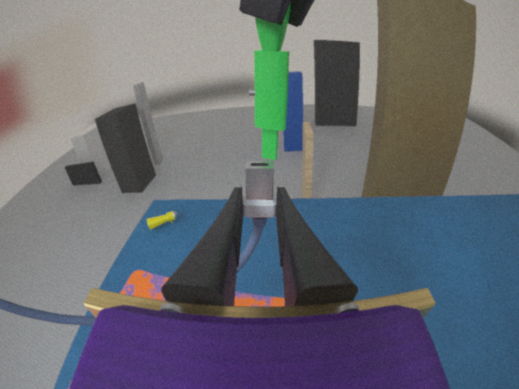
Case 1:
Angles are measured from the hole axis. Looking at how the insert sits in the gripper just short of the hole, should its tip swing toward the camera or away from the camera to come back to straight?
Its tip should swing 4° toward the camera.
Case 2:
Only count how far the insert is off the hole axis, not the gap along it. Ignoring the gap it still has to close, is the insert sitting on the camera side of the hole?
No
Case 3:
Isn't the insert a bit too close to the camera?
No
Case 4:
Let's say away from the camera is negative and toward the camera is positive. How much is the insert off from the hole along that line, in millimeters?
-5.1 mm
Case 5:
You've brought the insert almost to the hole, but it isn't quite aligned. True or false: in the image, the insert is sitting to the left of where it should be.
False
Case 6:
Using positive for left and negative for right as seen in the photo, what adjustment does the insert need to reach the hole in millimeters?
+3.8 mm
